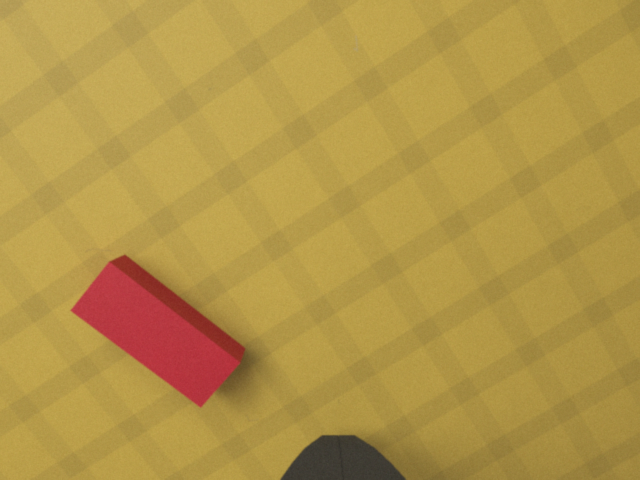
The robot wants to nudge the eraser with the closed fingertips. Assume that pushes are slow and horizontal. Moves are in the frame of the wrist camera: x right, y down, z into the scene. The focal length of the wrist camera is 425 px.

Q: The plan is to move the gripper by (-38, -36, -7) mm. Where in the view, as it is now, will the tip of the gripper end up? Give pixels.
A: (228, 341)

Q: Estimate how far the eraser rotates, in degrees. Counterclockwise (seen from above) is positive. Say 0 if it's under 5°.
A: 9
